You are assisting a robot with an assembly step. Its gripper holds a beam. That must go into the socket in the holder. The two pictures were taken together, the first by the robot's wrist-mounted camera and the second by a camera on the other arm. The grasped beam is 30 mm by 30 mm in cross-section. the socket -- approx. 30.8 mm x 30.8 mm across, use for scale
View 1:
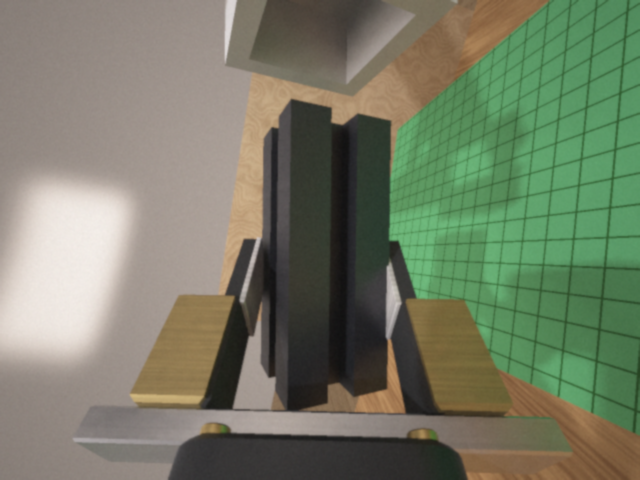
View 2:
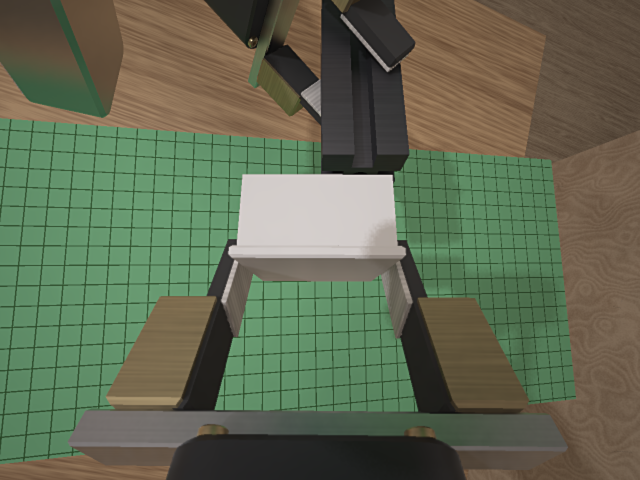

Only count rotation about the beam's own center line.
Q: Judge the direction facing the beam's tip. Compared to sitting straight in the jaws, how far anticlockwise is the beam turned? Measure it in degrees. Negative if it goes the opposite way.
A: 24.3
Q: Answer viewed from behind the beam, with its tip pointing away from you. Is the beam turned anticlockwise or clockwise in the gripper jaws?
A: clockwise
